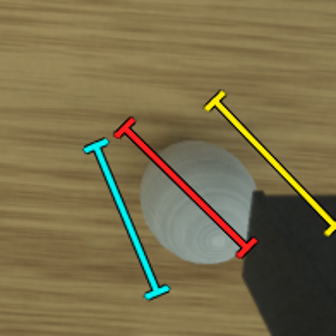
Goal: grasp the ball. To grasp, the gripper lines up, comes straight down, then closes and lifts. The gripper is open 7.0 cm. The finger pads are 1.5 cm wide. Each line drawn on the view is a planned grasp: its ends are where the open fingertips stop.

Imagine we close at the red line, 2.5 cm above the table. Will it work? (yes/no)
yes
